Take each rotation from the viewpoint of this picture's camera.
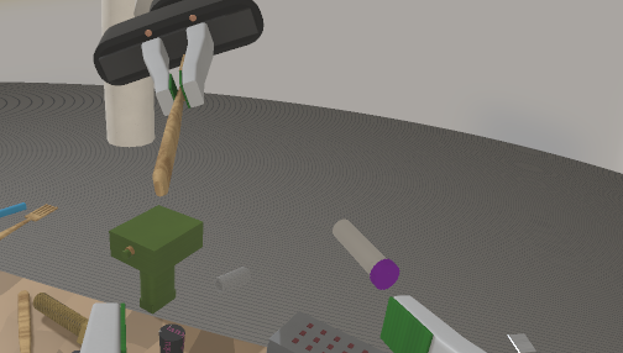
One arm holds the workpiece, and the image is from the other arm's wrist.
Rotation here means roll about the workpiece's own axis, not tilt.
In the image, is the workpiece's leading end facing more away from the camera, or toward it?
Toward

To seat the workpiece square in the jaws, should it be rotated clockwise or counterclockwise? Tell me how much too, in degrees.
Counterclockwise, 11 deg
